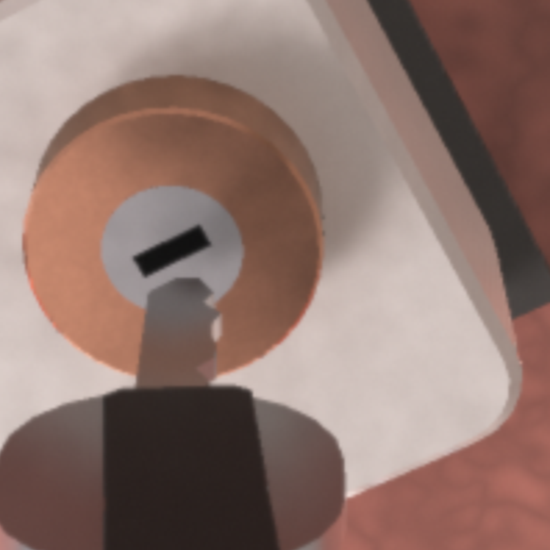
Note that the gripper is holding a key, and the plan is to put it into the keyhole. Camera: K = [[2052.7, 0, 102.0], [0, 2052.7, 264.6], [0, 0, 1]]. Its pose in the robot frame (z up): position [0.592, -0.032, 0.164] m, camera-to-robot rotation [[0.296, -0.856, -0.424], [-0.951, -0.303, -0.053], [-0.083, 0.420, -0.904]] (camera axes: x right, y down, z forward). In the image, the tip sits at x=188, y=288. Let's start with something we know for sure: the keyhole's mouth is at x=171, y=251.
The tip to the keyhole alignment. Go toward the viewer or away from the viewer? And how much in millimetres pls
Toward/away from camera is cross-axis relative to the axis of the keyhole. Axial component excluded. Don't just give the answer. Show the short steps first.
Tip at x=188, y=288, keyhole at x=171, y=251
Gap along the axis ≈ 3.9 mm
Pushed straight in, it lands at x=190, y=269
Its miss has a component of 16.1 px away from the viewer
Scale that way ≈ 10.18 px/mm
Offset = 16.1 / 10.18 = 1.6 mm
Answer: Toward, 1.6 mm
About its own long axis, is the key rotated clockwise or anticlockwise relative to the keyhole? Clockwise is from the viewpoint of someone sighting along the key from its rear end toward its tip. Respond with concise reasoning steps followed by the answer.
Across its tip, its midline runs from x=176, y=288 to x=199, y=288
Matched to the keyhole, that would run from x=178, y=293 to x=198, y=283
So it's rolled about 28° clockwise
Answer: Clockwise
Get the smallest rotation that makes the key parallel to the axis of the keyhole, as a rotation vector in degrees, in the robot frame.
[0, -1, 0]
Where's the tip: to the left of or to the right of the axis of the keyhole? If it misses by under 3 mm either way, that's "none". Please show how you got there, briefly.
Tip at x=188, y=288, keyhole at x=171, y=251
Gap along the axis ≈ 3.9 mm
Pushed straight in, it lands at x=190, y=269
Its miss has a component of 20.4 px to the right
Scale that way ≈ 11.23 px/mm
Offset = 20.4 / 11.23 = 1.8 mm
Answer: none
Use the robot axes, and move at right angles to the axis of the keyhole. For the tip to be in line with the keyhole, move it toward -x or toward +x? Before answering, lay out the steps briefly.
Move to the right ≈ -1.8 mm, along [0.21, -0.98, 0.00]
Move away from the viewer ≈ -1.6 mm, along [-0.98, -0.21, 0.00]
x: -1.8 × 0.21 + -1.6 × -0.98 = 1.2 mm
Answer: +x
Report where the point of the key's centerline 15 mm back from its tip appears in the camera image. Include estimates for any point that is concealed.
x=180, y=365
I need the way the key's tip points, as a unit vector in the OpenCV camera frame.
[0.08, -0.41, 0.91]
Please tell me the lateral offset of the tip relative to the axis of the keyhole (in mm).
2.4 mm
